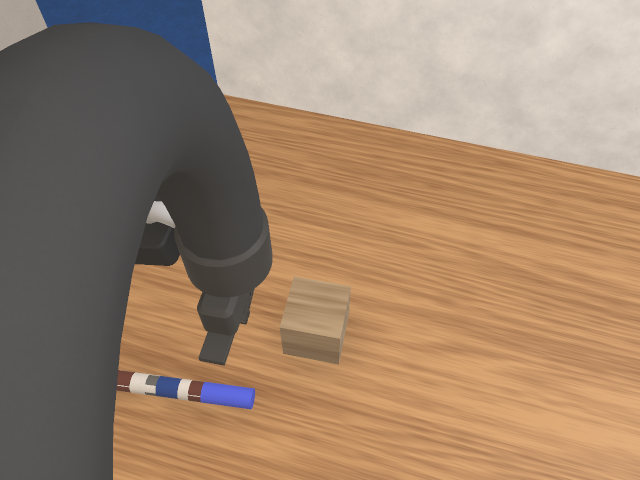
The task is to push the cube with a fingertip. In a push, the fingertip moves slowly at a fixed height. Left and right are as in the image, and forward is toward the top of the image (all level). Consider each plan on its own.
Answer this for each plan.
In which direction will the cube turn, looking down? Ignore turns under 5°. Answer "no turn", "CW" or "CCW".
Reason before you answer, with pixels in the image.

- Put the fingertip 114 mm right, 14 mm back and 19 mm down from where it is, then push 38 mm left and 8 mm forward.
Center of mass: [316, 320]
Path: [380, 342] to [335, 333]
The line of the push goes through the center of mass.
That leaves almost no lever to turn it.
Answer: no turn

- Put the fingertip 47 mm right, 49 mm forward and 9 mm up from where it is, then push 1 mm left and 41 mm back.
Center of mass: [316, 320]
Path: [301, 262] to [298, 303]
Looking along the push, its line passes 15 mm right of the center of mass.
Pushing on the right turns it counterclockwise.
Answer: CCW

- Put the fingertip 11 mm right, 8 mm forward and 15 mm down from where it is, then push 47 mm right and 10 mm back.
Center of mass: [316, 320]
Path: [259, 317] to [314, 328]
The line of the push goes through the center of mass.
That leaves almost no lever to turn it.
Answer: no turn
